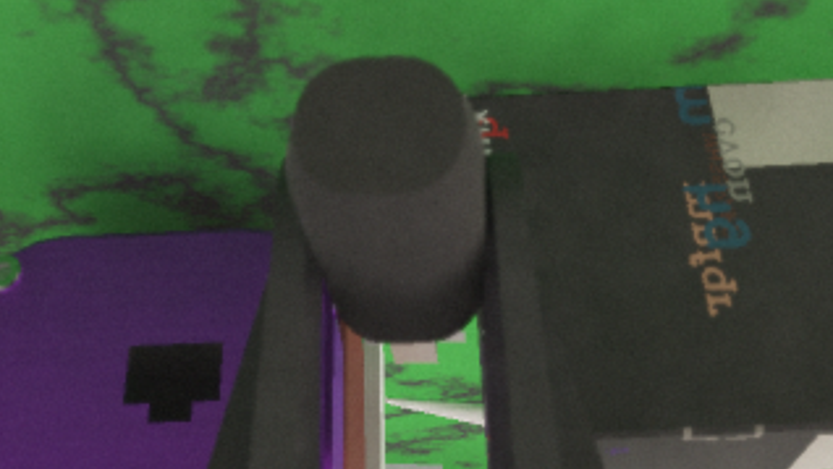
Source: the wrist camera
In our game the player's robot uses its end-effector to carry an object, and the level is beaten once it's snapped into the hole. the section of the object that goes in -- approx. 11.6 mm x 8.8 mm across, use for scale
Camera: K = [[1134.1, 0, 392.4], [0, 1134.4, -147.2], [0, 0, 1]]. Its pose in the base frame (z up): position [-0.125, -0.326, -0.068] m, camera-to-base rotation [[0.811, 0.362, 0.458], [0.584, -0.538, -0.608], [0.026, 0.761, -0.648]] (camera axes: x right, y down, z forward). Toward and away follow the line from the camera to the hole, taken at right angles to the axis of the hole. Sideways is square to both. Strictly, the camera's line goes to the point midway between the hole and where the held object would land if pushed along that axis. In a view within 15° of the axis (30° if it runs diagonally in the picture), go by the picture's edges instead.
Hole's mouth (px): (173, 372)
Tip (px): (415, 314)
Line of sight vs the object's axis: 16°
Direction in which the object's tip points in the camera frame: [0.07, 0.61, 0.79]
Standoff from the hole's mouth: 10.4 mm
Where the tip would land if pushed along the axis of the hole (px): (417, 342)
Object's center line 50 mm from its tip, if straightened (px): (400, 117)
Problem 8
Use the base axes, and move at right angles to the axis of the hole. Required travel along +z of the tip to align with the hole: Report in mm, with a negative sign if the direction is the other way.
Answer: 2.5
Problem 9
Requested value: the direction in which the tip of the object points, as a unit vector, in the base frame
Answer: [0.64, -0.77, -0.05]
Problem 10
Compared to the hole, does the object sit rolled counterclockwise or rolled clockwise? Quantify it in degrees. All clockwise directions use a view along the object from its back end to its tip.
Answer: Clockwise, 1°
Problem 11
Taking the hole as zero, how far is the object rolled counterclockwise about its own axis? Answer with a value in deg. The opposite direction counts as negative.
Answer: -1
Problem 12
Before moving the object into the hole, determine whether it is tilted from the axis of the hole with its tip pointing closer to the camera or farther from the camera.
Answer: Farther
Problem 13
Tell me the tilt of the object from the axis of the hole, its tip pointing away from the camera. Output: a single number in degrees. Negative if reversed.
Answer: 2
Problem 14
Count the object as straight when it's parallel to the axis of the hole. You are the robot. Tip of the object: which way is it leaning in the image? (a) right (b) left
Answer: a
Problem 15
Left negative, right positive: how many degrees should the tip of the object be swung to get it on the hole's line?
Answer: -3°
